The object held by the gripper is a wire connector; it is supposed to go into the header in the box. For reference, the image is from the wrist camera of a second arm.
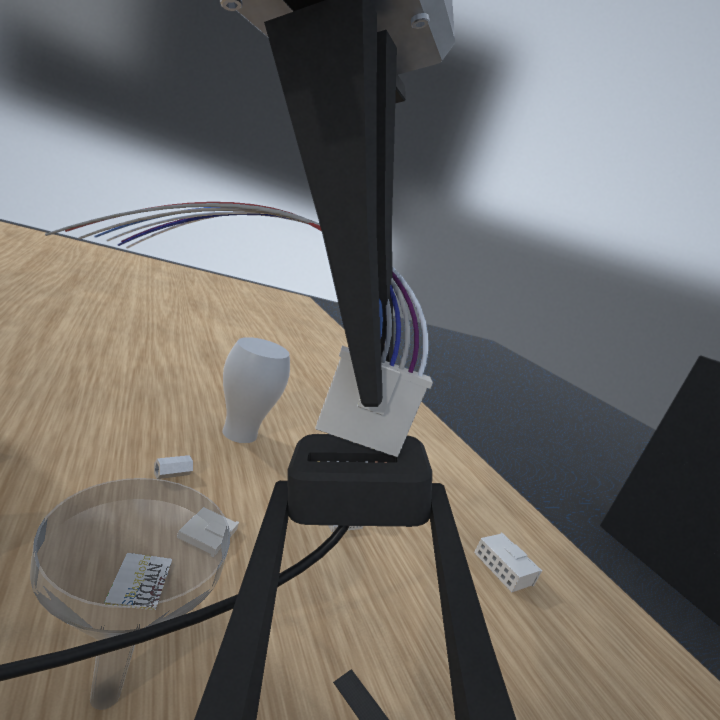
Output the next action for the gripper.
Tilt the wire connector's back end 19 degrees to the left and 2 degrees further from the camera, pivoting on its leading end. Move the wire connector 1.3 mm to the left and 1.3 mm nearer to the camera. Then guide it straight in.
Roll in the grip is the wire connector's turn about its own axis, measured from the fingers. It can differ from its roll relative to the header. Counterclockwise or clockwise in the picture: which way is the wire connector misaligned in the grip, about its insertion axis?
counterclockwise
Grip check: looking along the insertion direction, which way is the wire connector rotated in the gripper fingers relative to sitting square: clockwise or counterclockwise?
Counterclockwise
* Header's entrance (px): (352, 457)
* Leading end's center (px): (356, 439)
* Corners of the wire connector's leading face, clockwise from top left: (316, 422), (396, 449), (397, 457), (314, 429)
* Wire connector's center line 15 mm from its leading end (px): (373, 397)
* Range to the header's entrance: 13.9 cm
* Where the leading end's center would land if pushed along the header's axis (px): (356, 455)
